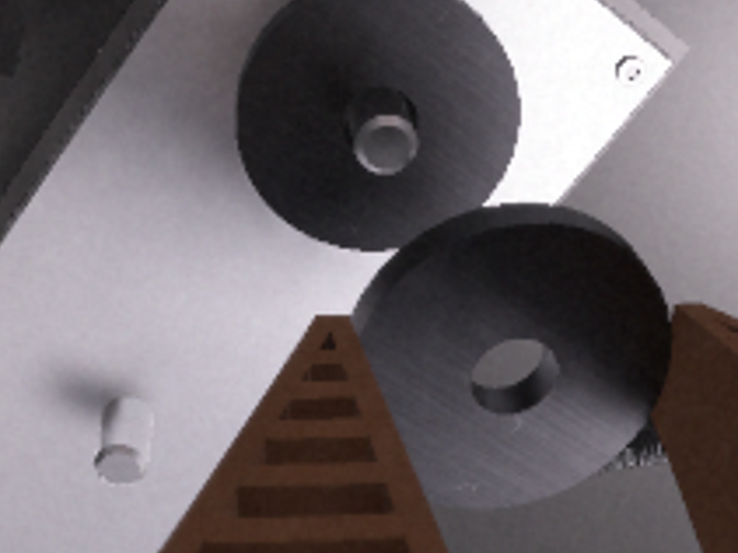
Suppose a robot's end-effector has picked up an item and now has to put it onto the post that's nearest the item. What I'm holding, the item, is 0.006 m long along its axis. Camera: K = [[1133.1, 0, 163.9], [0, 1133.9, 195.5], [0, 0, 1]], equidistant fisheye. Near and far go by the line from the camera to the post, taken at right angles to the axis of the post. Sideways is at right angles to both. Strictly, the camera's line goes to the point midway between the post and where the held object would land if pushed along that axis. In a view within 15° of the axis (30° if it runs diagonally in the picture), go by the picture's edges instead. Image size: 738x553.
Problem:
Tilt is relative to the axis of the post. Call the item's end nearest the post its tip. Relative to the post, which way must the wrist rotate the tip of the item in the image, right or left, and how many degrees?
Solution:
Right, 3 degrees

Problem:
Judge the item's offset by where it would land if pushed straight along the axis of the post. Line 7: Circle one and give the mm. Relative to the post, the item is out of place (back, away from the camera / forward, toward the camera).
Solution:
Back, away from the camera, 21.0 mm

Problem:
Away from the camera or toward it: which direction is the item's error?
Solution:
Away from the camera.

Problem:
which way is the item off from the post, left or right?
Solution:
right
